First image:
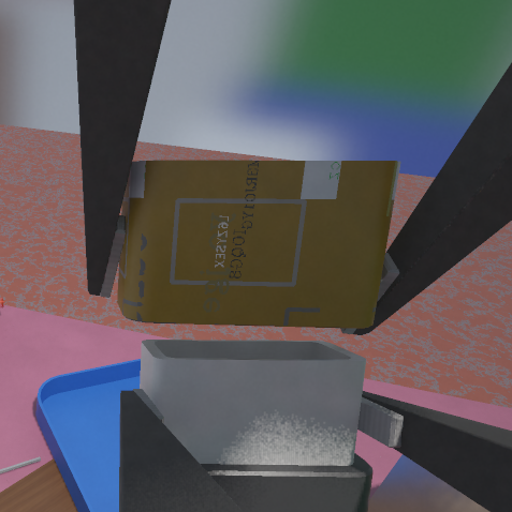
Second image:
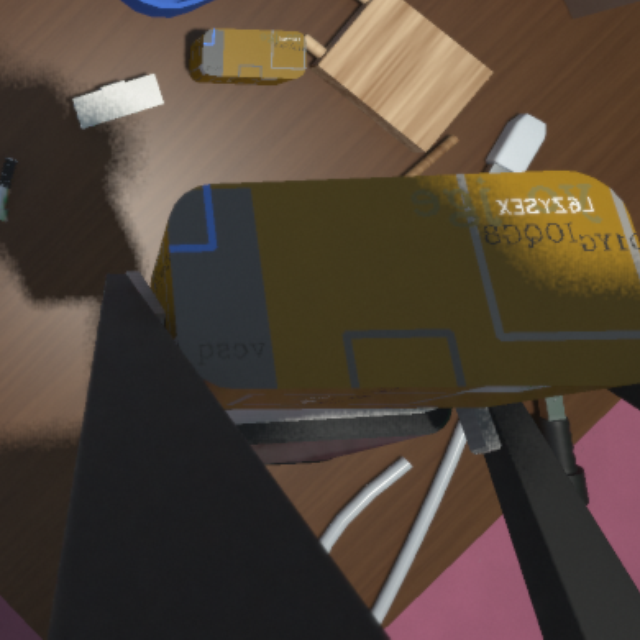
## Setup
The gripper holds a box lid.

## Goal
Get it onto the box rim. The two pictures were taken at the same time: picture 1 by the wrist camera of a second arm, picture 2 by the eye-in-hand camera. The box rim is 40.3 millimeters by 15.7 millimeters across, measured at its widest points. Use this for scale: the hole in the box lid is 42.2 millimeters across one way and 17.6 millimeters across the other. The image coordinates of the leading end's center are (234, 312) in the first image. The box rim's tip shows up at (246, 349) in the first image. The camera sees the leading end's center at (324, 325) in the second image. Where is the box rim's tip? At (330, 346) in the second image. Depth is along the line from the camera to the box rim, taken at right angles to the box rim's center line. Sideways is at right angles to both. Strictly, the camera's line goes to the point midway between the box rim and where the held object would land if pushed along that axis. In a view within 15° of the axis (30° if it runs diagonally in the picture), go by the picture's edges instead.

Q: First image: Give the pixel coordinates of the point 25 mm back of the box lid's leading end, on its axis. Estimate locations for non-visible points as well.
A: (247, 186)

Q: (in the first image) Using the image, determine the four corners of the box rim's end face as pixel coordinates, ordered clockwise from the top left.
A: (139, 339), (325, 340), (372, 360), (155, 359)

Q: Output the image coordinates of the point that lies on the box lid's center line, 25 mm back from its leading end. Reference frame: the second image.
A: (388, 285)

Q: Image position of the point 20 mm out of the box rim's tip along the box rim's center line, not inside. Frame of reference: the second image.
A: (374, 314)

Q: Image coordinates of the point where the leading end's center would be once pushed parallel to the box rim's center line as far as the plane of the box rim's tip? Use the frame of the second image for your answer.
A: (311, 336)

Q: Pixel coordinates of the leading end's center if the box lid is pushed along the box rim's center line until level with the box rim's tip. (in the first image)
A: (231, 347)

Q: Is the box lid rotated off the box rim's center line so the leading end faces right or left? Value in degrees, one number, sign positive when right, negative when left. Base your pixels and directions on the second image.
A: -0.7

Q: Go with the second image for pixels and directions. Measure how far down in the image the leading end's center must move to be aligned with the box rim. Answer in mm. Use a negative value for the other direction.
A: 1

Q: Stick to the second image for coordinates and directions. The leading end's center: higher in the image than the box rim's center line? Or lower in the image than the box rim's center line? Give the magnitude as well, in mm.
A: Higher, 1 mm

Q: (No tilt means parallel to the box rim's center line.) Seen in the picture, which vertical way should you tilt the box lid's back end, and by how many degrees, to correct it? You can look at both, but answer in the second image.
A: Up, 2.8°

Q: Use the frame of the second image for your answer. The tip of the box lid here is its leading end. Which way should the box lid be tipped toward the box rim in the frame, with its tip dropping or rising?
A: dropping

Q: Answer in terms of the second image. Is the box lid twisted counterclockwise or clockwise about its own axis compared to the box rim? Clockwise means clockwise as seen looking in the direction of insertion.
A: Clockwise

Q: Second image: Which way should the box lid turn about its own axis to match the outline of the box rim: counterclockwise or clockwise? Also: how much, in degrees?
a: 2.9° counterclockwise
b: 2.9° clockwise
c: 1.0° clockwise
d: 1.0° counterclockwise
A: a

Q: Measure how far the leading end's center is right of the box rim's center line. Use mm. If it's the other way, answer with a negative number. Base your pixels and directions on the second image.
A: -2

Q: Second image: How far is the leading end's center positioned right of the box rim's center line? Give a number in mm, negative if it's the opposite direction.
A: -2

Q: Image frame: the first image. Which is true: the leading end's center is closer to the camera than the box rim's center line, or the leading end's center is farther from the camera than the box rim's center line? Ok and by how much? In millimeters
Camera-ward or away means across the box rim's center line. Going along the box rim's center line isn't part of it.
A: Farther, 1 mm
